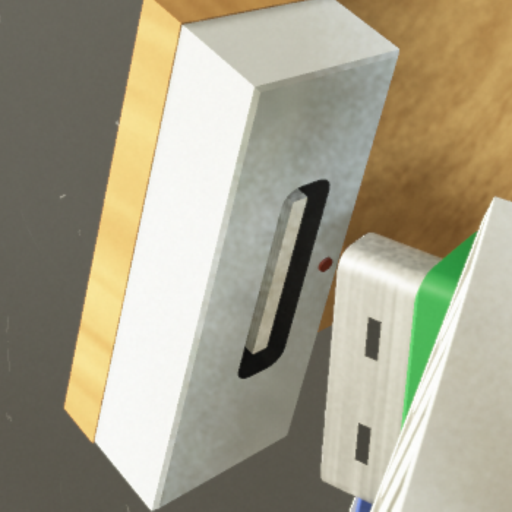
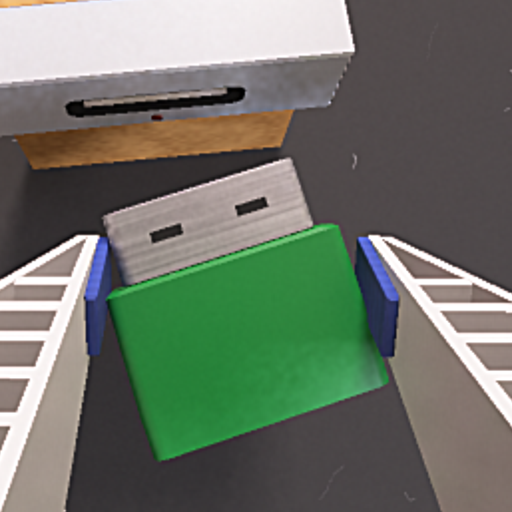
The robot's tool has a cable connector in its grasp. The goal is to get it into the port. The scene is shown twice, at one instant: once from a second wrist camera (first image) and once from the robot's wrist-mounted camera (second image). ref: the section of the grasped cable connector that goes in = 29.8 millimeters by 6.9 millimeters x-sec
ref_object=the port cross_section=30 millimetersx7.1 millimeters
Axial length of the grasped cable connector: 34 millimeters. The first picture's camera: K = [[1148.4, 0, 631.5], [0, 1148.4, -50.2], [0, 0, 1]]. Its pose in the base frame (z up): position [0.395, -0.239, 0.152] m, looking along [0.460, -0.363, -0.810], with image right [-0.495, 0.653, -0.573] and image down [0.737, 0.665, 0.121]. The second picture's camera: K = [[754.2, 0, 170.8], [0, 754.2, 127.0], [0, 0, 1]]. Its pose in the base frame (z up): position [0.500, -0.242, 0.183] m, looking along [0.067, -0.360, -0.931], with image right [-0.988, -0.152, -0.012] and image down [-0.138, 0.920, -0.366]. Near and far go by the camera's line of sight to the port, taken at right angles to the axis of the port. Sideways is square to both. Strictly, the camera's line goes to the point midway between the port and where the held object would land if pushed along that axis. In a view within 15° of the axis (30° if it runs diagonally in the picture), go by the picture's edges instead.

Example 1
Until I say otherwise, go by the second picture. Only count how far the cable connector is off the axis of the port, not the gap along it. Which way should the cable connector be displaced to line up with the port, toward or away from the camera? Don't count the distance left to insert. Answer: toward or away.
away
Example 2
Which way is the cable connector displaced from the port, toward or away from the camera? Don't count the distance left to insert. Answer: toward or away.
toward
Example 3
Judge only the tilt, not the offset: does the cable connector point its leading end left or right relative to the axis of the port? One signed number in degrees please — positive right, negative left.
-12
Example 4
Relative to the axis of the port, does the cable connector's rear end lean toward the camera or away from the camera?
Away
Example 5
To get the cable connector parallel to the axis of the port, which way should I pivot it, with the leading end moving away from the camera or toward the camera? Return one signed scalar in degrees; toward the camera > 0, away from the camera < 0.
-14
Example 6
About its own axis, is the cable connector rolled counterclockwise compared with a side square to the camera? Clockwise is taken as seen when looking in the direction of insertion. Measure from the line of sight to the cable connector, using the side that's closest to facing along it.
No
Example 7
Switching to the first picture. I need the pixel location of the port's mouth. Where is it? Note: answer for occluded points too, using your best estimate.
[283, 281]
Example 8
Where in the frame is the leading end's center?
[347, 357]
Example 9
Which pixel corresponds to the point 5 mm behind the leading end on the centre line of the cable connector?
[385, 374]
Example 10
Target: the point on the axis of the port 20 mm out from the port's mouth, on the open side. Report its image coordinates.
[390, 386]
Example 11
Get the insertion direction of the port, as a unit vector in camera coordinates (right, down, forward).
[-0.75, -0.46, 0.46]
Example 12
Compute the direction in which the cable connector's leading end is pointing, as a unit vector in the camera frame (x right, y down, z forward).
[-0.91, -0.23, 0.33]
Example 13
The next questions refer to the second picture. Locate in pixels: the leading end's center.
[196, 187]
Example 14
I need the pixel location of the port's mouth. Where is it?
[155, 102]
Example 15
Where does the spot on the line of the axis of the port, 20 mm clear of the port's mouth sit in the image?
[166, 218]
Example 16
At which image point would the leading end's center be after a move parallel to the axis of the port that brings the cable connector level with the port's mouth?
[185, 85]
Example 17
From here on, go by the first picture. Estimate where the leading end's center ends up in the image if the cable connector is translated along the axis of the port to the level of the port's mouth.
[253, 265]
